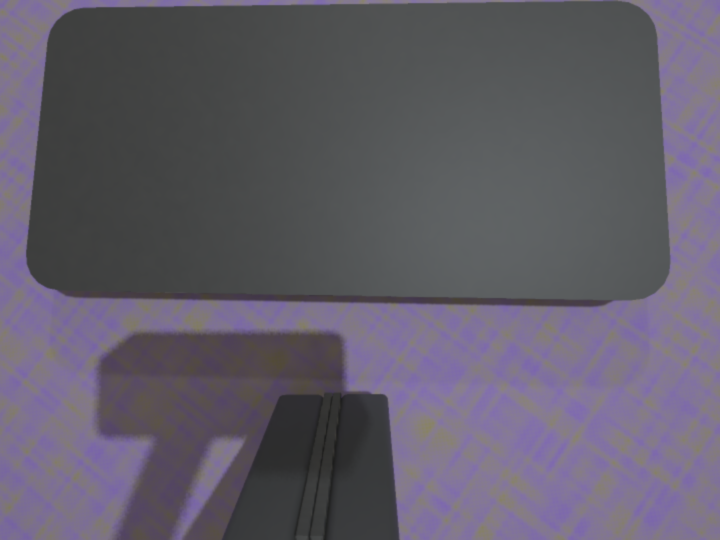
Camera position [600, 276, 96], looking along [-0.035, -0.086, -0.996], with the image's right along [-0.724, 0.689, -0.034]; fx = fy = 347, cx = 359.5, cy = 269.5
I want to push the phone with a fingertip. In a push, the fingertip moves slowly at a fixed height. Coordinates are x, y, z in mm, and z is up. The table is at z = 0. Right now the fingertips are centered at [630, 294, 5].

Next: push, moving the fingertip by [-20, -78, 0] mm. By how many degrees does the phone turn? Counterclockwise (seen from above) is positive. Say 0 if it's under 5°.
-29
